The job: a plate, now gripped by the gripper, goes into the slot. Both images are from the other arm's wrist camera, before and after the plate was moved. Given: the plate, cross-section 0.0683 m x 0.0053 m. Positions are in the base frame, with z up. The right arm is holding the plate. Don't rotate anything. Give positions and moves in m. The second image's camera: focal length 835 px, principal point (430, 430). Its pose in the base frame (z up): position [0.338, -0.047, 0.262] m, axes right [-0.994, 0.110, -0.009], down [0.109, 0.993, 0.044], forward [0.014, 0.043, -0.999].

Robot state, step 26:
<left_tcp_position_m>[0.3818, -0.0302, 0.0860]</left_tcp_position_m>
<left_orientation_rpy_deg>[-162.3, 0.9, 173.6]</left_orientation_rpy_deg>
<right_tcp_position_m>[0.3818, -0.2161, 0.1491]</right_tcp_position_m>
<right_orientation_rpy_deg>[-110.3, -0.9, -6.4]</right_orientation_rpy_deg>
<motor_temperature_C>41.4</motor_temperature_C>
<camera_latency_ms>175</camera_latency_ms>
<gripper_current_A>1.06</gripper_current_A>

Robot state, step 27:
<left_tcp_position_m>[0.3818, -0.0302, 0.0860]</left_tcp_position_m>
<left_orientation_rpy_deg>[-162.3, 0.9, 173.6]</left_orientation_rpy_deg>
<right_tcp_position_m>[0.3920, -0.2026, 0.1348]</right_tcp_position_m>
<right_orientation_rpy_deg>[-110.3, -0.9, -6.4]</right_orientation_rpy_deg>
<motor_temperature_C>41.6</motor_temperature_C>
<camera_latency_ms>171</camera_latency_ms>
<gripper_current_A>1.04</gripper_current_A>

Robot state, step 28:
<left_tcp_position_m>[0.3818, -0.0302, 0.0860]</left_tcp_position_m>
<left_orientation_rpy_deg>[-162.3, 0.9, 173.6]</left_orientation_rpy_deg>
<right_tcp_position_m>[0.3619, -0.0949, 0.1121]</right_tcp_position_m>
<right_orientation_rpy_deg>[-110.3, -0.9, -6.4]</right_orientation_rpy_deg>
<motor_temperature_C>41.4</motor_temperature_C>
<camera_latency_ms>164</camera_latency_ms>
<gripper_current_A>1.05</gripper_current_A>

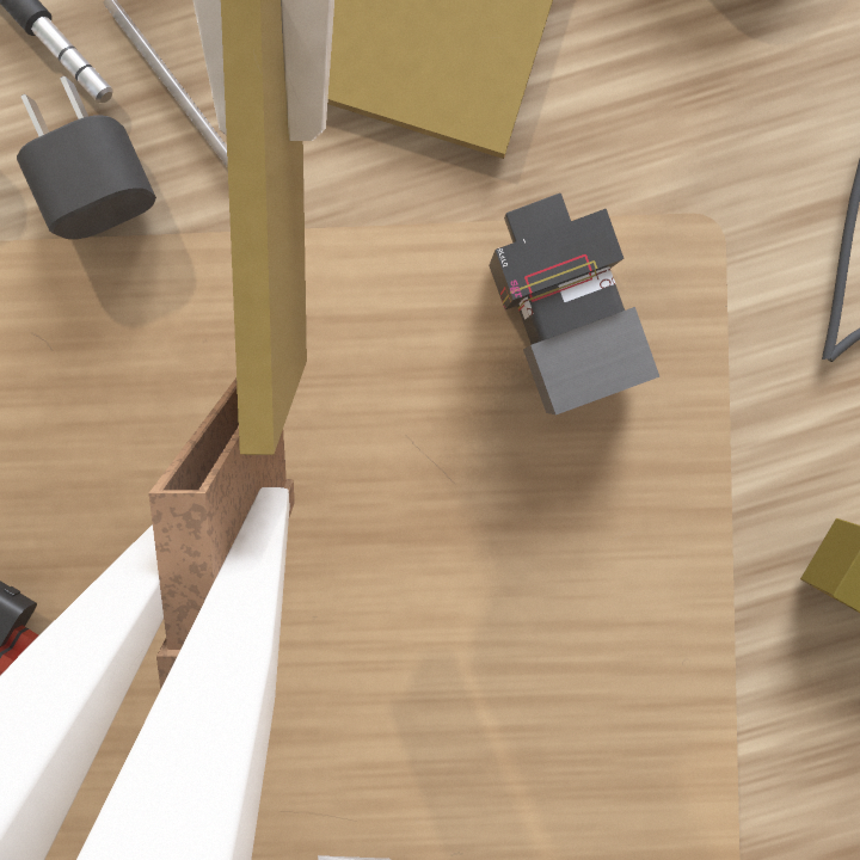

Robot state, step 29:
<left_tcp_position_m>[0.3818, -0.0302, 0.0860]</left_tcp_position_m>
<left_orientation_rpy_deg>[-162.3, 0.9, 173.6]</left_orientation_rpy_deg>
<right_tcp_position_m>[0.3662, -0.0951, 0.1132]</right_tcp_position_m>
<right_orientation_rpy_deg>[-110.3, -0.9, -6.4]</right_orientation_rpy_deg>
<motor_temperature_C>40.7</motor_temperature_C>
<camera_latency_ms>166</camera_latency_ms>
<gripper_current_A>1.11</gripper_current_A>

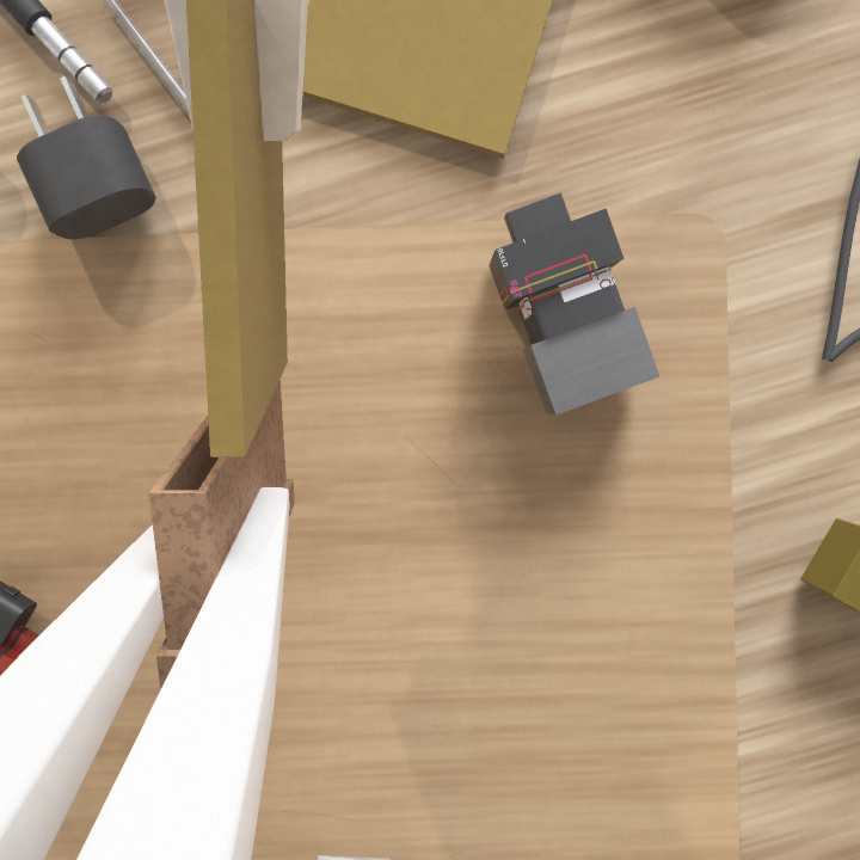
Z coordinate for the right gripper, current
0.1132

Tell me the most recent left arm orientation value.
[-162.3, 0.9, 173.6]

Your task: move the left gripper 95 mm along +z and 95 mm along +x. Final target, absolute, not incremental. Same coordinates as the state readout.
[0.4768, -0.0302, 0.1810]
